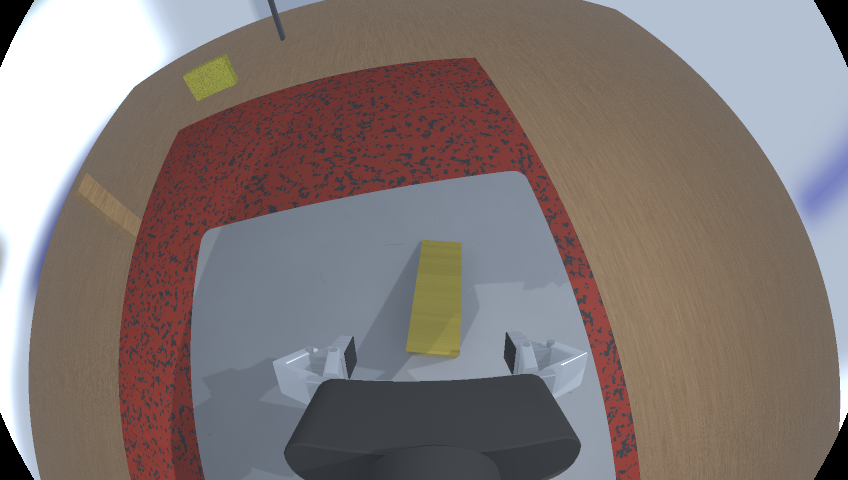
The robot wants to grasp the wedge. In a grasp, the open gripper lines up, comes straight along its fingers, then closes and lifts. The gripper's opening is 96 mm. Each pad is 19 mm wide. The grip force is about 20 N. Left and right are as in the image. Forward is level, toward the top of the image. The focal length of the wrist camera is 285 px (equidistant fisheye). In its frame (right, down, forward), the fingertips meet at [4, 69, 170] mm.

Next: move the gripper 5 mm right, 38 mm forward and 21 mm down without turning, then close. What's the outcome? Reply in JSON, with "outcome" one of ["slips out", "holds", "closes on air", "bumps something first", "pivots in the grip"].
{"outcome": "closes on air"}
